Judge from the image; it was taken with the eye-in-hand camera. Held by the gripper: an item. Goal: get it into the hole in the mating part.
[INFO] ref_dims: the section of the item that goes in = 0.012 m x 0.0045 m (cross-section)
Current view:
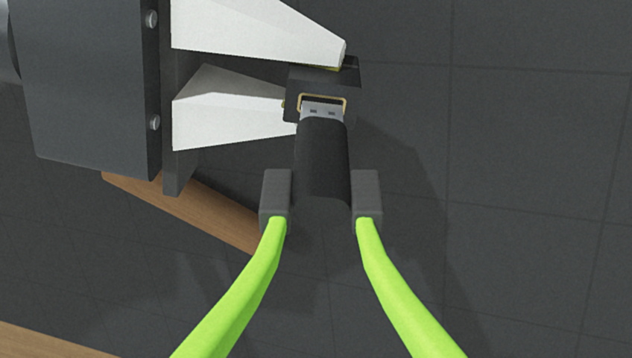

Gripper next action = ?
It's lined up and straight, so push it straight in.

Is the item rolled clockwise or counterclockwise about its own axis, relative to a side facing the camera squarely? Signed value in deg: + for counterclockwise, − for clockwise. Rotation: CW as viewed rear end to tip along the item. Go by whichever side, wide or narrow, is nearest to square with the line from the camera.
-8

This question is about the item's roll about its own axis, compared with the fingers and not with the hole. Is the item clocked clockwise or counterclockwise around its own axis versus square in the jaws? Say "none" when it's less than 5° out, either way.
clockwise

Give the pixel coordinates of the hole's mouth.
(321, 105)

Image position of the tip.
(321, 109)

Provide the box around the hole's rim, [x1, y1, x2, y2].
[299, 94, 344, 115]

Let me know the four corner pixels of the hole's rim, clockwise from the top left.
(301, 94), (344, 100), (341, 115), (299, 110)

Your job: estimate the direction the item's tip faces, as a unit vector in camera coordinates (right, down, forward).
[0.01, -0.60, 0.80]

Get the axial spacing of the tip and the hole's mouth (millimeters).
2.4 mm

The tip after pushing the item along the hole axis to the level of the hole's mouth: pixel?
(321, 105)

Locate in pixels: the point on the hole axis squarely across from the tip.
(321, 109)
